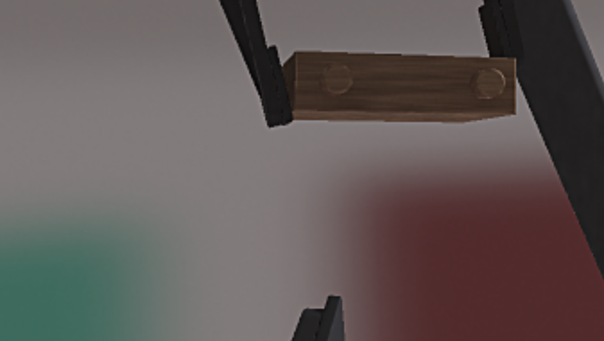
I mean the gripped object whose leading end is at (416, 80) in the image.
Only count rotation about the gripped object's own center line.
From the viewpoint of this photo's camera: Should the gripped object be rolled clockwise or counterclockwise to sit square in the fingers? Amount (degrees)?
14° counterclockwise
